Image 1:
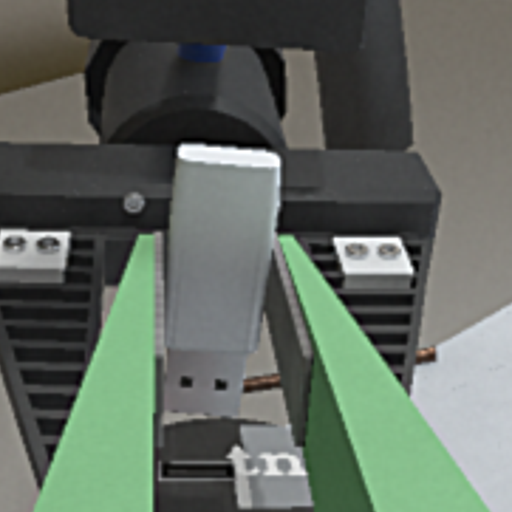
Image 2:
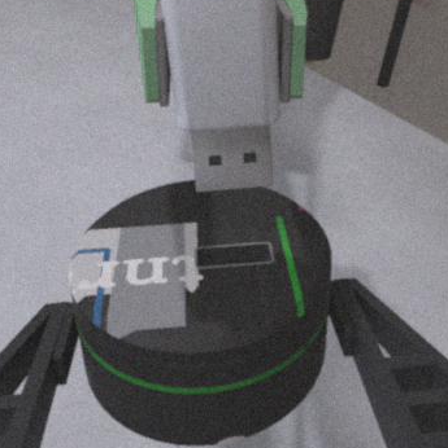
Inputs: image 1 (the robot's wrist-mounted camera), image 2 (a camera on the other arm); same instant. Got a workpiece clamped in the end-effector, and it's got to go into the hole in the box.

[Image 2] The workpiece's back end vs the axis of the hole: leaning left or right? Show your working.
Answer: Tip at (234, 181)
20 mm back along its center line: (224, 66)
If it were straight, that would be at (232, 64)
The difference has a component of 7.8 px left
At about 6.97 px/mm, that's 7.8 / 6.97 = 1.1 mm
Its back end leans asin(1.1 / 20) = 3° that way, so its tip points right
Final answer: left
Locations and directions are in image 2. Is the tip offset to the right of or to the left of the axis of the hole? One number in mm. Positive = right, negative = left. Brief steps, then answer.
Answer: Tip at (234, 181), hole at (234, 255)
Gap along the axis ≈ 13.4 mm
Pushed straight in, it lands at (236, 248)
Its miss has a component of 2.1 px right
Scale that way ≈ 5.97 px/mm
Offset = 2.1 / 5.97 = 0.4 mm
Final answer: 0.4
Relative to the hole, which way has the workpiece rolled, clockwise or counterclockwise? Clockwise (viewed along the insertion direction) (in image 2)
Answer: clockwise
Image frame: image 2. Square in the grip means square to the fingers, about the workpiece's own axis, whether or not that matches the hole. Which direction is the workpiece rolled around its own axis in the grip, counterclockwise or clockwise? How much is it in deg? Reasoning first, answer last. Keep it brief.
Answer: Across its tip, its midline runs from (196, 185) to (272, 178)
Square in the fingers, that would run from (196, 185) to (272, 177)
So it's rolled about 2° clockwise
Final answer: clockwise, 2 deg
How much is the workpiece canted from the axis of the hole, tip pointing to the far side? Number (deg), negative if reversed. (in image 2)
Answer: 2
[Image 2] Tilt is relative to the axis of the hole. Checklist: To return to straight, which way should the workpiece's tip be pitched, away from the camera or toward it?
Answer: The tip should be pitched 2° toward the camera.
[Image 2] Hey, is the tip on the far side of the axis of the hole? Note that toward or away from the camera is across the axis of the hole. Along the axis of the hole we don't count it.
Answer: yes
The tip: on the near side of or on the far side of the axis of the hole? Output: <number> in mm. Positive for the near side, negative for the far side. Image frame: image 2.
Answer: -1.6
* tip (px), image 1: (199, 408)
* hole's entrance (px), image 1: (197, 471)
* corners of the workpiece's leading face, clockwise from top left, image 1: (161, 398), (237, 404), (238, 418), (161, 412)
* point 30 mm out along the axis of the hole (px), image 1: (207, 308)
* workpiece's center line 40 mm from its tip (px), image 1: (228, 162)
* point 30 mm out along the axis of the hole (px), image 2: (230, 90)
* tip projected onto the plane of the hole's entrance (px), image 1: (195, 477)
